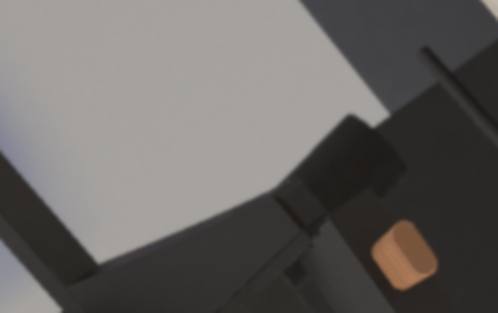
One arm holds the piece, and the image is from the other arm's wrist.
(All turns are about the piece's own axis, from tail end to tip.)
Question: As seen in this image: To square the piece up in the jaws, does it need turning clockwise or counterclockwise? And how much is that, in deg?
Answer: counterclockwise, 5.3 deg
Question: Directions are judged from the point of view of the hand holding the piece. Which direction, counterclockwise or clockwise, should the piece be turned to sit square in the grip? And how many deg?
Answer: clockwise, 5.3 deg
